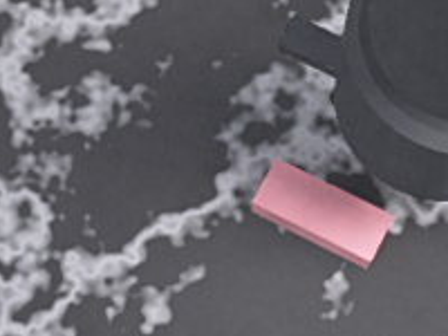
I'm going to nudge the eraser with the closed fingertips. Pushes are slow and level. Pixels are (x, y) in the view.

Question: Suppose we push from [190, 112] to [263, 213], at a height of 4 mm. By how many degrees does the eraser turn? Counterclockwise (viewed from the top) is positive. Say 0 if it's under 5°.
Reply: 10
